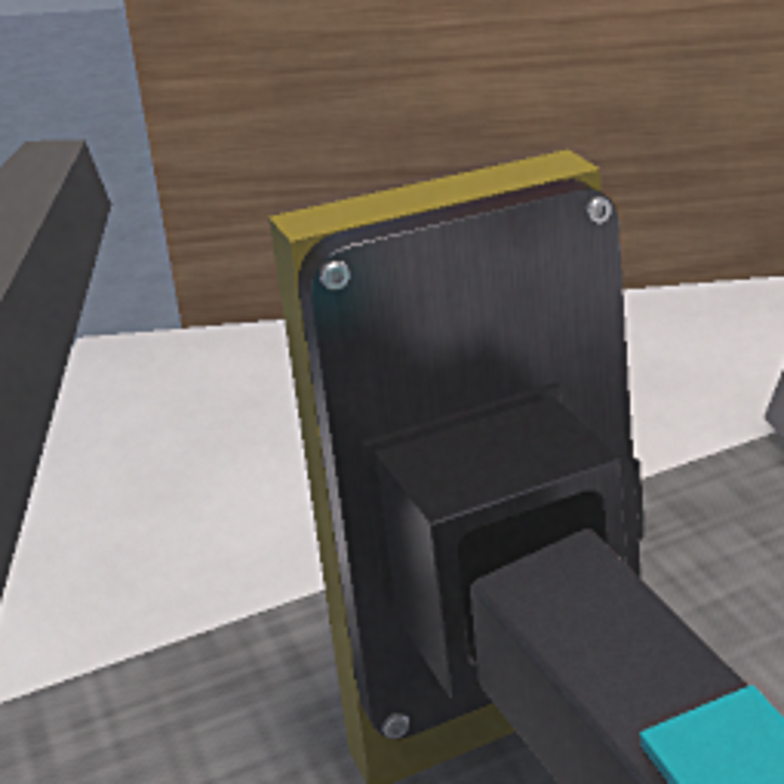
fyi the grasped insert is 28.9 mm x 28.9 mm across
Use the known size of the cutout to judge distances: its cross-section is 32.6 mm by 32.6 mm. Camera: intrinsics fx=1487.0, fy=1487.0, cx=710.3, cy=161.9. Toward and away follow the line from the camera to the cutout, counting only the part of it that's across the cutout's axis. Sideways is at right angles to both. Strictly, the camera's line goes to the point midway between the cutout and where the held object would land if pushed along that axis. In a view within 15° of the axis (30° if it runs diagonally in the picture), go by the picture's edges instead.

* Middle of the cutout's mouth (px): (536, 578)
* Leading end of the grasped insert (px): (536, 607)
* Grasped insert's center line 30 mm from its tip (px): (615, 695)
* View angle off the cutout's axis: 41 degrees
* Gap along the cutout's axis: 6 mm
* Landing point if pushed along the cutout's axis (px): (523, 591)
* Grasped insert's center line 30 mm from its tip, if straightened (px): (601, 688)

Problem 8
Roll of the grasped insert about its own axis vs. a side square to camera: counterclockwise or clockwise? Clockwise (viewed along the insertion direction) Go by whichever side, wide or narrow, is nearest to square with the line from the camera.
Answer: Clockwise

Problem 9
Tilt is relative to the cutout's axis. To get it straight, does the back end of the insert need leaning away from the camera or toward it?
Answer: Toward the camera

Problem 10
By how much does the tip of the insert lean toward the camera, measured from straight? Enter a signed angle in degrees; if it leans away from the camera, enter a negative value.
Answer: 8°
